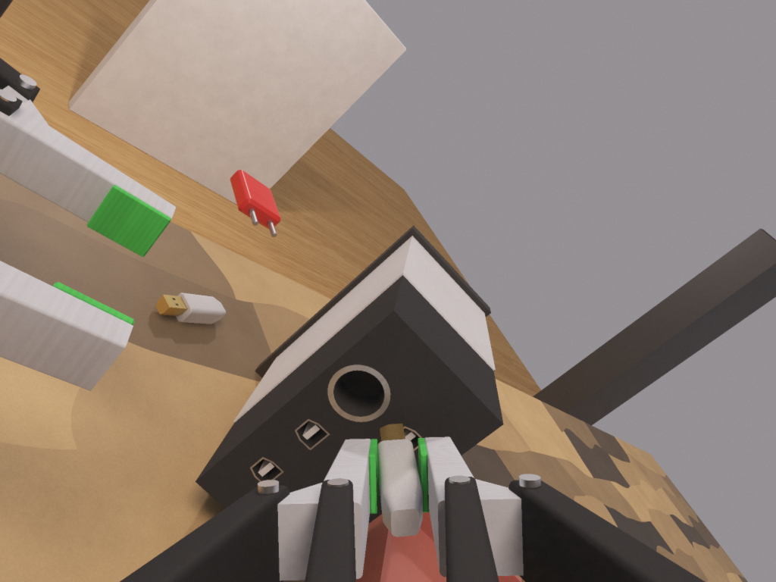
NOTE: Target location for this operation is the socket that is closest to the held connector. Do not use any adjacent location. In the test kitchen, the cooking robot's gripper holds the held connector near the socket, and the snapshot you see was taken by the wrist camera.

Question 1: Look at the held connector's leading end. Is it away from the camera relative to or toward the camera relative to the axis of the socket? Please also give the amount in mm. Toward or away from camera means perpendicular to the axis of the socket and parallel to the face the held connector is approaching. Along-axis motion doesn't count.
Toward, 5.6 mm
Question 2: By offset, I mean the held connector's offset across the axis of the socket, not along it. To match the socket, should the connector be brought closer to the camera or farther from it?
Farther
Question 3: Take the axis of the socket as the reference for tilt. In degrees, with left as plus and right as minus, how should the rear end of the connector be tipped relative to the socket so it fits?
+10°
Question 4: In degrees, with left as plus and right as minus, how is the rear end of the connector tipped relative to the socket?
-10°
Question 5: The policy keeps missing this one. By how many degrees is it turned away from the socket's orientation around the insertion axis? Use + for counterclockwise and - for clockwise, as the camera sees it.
48°
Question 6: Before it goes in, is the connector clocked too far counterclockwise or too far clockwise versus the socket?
counterclockwise
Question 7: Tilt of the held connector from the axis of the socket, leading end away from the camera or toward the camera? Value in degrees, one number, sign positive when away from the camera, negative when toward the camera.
-1
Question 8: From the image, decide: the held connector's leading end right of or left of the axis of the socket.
Left
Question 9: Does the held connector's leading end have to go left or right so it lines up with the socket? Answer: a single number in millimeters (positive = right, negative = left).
5.2
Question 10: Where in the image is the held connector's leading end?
(391, 434)
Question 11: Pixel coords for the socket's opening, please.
(406, 440)
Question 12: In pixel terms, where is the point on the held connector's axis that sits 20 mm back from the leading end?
(397, 473)
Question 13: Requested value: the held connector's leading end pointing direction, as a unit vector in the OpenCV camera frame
[-0.08, -0.33, 0.94]
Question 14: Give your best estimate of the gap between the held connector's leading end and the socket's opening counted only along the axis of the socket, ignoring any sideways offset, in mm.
6.5 mm
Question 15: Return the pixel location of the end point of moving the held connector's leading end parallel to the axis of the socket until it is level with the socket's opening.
(393, 424)
